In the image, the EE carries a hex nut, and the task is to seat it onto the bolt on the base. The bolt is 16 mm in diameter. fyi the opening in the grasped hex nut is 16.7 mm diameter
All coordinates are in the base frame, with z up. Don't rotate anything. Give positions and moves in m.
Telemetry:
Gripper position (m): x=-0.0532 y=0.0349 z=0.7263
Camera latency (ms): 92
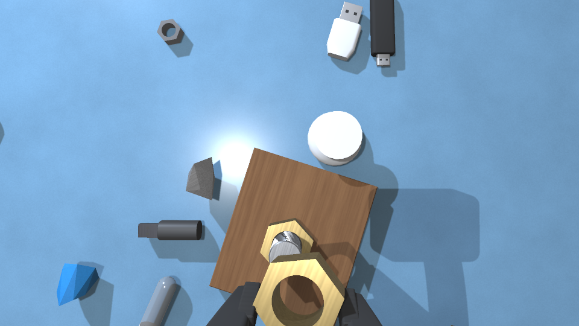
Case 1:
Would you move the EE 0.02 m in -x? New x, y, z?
x=-0.0732 y=0.0349 z=0.7263
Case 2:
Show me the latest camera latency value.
92 ms
